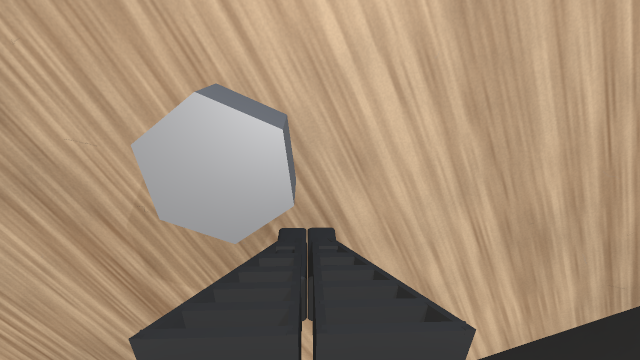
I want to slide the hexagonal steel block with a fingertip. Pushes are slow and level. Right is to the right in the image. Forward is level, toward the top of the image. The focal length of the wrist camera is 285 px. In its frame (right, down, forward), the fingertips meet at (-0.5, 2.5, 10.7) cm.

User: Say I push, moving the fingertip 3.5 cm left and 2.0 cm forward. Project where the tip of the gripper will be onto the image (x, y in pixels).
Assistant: (203, 202)

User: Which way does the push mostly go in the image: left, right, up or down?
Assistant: left

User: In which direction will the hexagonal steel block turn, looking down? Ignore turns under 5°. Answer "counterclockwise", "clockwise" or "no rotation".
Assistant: clockwise

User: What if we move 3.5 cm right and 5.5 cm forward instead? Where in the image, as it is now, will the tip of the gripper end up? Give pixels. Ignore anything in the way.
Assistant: (419, 95)

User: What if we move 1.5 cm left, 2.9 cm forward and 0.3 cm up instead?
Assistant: (258, 180)
